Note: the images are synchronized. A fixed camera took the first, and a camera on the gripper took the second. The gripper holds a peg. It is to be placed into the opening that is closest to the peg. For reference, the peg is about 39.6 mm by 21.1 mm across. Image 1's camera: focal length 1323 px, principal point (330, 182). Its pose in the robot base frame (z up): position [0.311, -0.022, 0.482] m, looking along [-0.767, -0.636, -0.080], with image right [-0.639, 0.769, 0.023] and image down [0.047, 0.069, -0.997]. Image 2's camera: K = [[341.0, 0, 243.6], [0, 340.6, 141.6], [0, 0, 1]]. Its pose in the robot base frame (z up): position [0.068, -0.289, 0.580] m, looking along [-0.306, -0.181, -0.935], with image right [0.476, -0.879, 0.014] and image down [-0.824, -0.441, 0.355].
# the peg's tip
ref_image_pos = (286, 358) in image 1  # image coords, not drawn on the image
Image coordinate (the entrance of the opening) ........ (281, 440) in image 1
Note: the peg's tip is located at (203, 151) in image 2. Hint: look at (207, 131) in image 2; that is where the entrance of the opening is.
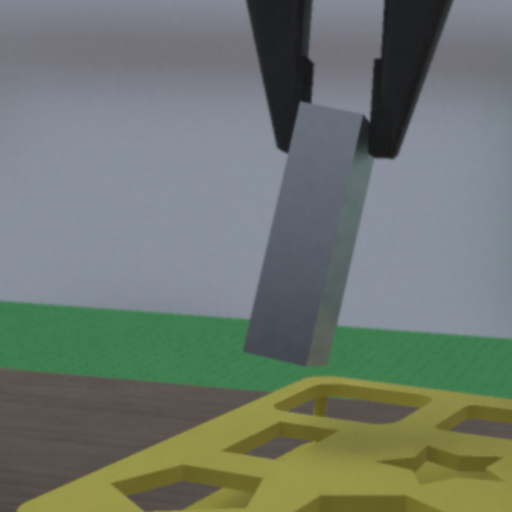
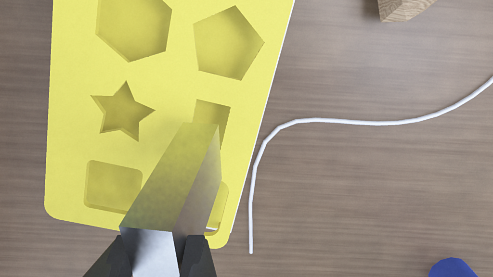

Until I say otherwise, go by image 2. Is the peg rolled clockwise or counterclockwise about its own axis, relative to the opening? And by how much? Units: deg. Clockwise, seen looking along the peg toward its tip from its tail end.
counterclockwise, 13.8°
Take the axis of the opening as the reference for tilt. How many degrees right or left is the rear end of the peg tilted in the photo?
5.9° left.
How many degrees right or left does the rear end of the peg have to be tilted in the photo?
5.9° right.
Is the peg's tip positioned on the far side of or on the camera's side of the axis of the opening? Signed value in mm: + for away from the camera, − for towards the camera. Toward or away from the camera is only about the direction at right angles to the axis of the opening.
3.5
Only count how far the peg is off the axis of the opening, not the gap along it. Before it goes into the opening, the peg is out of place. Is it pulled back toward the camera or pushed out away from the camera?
Pushed out
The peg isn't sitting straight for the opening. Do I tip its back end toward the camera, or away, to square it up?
Toward
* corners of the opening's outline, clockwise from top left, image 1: (219, 450), (279, 421), (340, 430), (284, 461)
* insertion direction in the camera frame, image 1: [-0.02, 1.00, 0.08]
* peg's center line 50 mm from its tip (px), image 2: (177, 208)
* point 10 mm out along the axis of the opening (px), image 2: (206, 137)
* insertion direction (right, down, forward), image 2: [-0.01, -0.36, 0.93]
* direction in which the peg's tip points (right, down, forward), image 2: [0.15, -0.53, 0.83]
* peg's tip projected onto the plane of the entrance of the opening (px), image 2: (207, 136)
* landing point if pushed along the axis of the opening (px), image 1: (285, 437)
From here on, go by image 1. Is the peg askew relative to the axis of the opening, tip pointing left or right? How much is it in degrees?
left, 11.7°
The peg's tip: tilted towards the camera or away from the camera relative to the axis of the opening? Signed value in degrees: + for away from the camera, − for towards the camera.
-9.2
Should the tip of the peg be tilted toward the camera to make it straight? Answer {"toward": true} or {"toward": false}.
{"toward": false}
